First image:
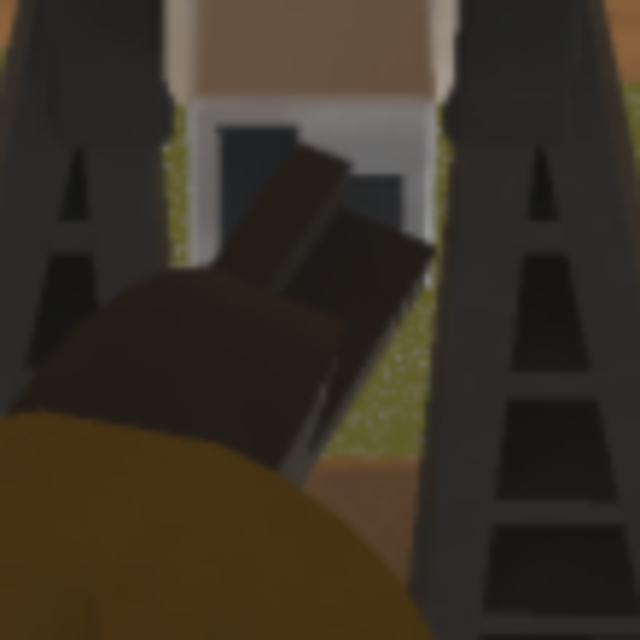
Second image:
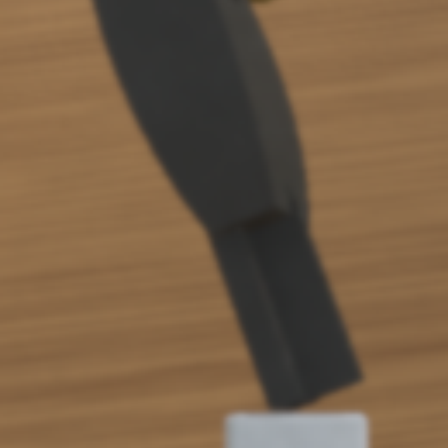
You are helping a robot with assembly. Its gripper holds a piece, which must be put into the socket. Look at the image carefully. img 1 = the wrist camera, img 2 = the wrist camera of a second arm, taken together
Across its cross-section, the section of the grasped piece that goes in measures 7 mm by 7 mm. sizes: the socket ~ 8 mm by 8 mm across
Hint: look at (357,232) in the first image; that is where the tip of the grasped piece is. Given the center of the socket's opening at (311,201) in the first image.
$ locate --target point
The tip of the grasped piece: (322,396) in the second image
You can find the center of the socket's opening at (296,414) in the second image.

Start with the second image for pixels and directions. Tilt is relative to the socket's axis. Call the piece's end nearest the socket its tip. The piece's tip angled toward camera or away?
toward

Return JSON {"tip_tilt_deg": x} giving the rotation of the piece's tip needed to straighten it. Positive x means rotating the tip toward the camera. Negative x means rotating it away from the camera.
{"tip_tilt_deg": -4.2}

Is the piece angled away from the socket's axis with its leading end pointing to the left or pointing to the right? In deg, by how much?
right, 20.0°

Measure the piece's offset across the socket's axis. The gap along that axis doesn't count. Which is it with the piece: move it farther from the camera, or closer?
Move it farther from the camera, 1 mm.

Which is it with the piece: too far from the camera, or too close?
Too close to the camera, 1 mm.

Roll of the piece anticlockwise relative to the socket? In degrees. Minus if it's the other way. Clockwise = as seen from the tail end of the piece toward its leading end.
-12.6
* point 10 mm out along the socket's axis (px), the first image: (311,347)
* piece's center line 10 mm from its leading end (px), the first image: (275,357)
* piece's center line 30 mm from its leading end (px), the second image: (195,49)
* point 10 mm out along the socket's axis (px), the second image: (296,285)
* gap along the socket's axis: 1 mm
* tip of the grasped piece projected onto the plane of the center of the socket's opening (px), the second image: (322,414)
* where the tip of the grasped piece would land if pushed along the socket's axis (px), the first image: (356,214)

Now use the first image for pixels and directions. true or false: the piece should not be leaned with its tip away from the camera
true
